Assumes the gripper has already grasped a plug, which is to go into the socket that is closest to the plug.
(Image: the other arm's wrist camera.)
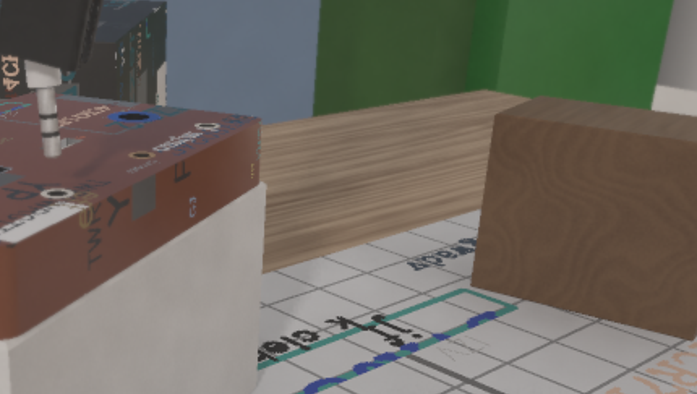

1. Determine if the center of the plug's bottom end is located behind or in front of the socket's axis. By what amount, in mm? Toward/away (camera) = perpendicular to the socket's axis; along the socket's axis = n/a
0 mm

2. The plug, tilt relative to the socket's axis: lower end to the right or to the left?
Right

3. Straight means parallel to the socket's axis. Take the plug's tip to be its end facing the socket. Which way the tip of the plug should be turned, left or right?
It should be turned to the left.
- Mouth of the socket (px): (57, 193)
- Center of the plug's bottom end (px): (53, 156)
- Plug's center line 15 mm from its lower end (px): (44, 79)
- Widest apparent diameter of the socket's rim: 21 px
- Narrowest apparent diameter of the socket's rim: 6 px
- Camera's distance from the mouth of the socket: 20.2 cm
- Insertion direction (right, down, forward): [-0.02, 0.91, 0.41]
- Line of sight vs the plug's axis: 78 degrees

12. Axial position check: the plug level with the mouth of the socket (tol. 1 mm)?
No
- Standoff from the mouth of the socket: 7 mm
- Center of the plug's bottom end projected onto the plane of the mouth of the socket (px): (54, 193)
